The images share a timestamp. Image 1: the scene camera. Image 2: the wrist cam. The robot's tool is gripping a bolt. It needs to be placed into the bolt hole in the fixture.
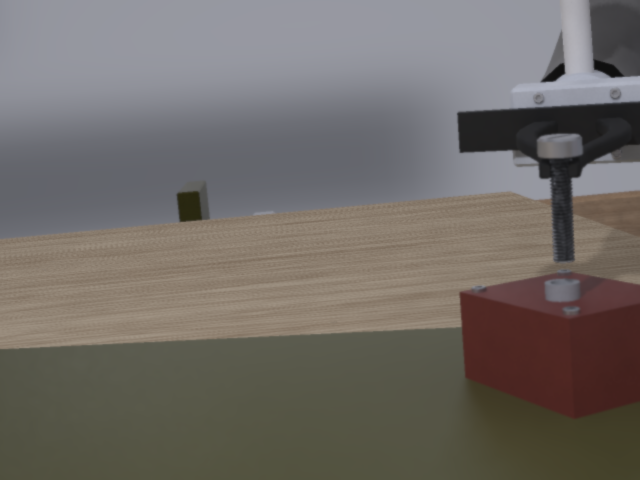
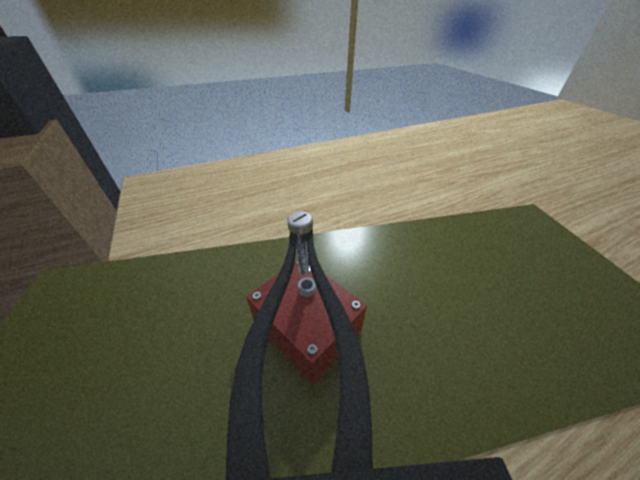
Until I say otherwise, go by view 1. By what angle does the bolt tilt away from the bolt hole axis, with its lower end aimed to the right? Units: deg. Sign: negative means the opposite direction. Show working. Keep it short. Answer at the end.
Lower end at [563, 260]
30 mm back along its center line: [560, 178]
If it were straight, that would be at [559, 177]
The difference has a component of 1.3 px to the right
At about 2.92 px/mm, that's 1.3 / 2.92 = 0.4 mm
Its rear end leans asin(0.4 / 30) = 1° that way, so its lower end points to the left
Final answer: -1
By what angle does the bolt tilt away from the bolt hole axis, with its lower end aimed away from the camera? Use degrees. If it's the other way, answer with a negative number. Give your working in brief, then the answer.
If it were straight, the bolt would be seen about 80° from end-on
It's seen about 75° from end-on
Its rear end leans 80 - 75 = 5° nearer to the camera, so its lower end points further from the camera
Final answer: 5
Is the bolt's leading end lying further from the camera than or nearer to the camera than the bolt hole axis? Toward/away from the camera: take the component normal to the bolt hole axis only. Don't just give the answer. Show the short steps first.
View 1: lower end at [563, 260], bolt hole at [562, 282]
View 2: lower end at [304, 270], bolt hole at [306, 284]
Let g be the gap along the axis, d the offset away from view 1's camera, and s the offset to the right in view 1
s ≈ 1.0 mm
In view 1 it looks 7.6 mm out along the axis: 0.98 g + 0.2 d = 7.6
In view 2 it looks 9.2 mm out along the axis: 0.6 g - 0.8 d - 0.04 s = 9.2
Solving: g = 8.8 mm, d = -5.0 mm
Final answer: Nearer
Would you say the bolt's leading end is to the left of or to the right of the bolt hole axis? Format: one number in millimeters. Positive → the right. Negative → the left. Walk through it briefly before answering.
Lower end at [563, 260], bolt hole at [562, 282]
Gap along the axis ≈ 8.8 mm
Pushed straight in, it lands at [565, 284]
Its miss has a component of 3.0 px to the right
Scale that way ≈ 2.84 px/mm
Offset = 3.0 / 2.84 = 1.1 mm
Final answer: 1.1
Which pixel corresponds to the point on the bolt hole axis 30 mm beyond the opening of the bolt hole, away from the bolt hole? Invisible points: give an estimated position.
[557, 200]
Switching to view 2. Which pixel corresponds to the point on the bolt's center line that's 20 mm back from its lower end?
[302, 249]
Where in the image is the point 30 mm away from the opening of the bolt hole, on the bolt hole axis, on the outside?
[305, 255]
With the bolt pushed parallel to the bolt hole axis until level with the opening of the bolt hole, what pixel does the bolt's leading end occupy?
[304, 278]
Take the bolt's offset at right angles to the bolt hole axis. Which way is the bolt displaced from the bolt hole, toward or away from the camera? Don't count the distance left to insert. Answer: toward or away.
away
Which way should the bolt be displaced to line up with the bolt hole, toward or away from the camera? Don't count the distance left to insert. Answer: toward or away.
toward
